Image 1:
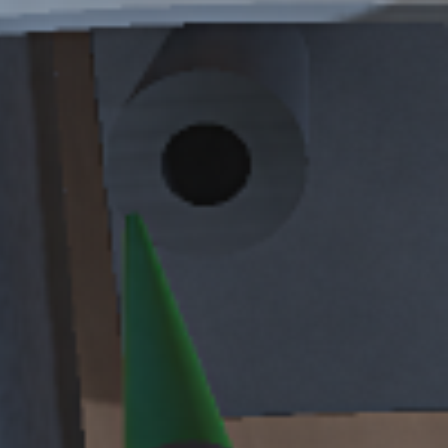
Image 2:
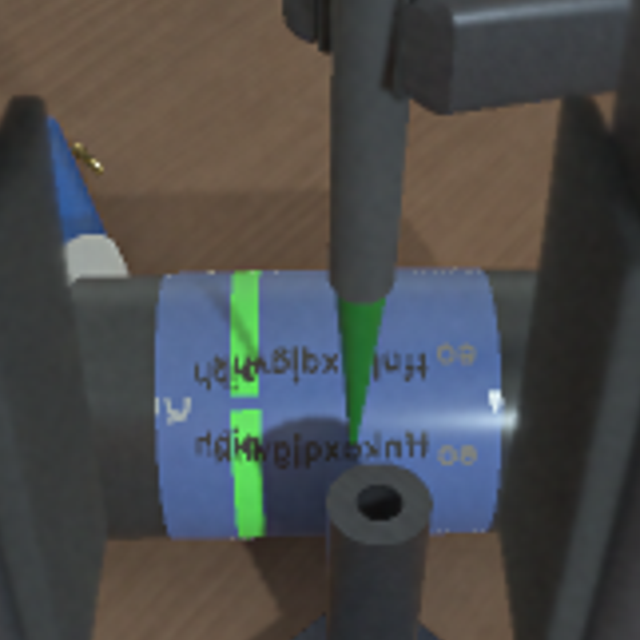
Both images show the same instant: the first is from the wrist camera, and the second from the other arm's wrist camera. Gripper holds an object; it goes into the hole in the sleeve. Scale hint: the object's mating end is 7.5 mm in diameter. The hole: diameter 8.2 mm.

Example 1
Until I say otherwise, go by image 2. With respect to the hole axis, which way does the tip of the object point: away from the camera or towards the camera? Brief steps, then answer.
Tip at x=353, y=439
50 mm back along its center line: x=362, y=255
If it were straight, that would be at x=360, y=199
The difference has a component of 49.2 px towards the camera
At about 4.57 px/mm, that's 49.2 / 4.57 = 10.8 mm
Its tail end leans asin(10.8 / 50) = 12° that way, so its tip points away from the camera
Answer: away
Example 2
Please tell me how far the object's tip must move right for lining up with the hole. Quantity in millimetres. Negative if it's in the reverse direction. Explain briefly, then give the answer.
Tip at x=353, y=439, hole at x=379, y=502
Gap along the axis ≈ 13.5 mm
Pushed straight in, it lands at x=351, y=490
Its miss has a component of 28.4 px left
Scale that way ≈ 5.74 px/mm
Offset = 28.4 / 5.74 = 4.9 mm
Answer: 4.9
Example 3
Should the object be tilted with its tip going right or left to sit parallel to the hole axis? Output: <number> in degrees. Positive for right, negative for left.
1
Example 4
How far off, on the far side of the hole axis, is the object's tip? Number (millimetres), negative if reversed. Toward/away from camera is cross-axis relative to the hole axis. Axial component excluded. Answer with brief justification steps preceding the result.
Image 2: tip at x=353, y=439, hole at x=379, y=502
Image 1: tip at x=133, y=220, hole at x=205, y=164
Let g be the gap along the axis, d the offset away from image 2's camera, and s the offset to the right in image 2
s ≈ -4.9 mm
In image 2 it looks 10.3 mm out along the axis: 0.63 g + 0.78 d + 0.01 s = 10.3
In image 1 it looks -4.6 mm across the axis (right is positive): -0.88 d + 0.48 s = -4.6
Solving: g = 13.3 mm, d = 2.6 mm
Answer: 2.6
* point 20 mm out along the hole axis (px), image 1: x=190, y=219
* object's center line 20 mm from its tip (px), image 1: x=152, y=322
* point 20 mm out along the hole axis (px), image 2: x=384, y=425
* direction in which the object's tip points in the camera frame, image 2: [0.01, 0.43, 0.90]
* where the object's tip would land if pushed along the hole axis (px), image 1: x=148, y=184
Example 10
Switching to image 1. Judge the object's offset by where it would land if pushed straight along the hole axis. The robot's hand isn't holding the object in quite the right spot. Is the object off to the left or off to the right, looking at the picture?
It's off to the left.
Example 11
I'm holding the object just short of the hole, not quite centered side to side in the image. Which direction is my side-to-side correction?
Rightward.
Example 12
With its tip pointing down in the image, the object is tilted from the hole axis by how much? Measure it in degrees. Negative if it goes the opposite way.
-8
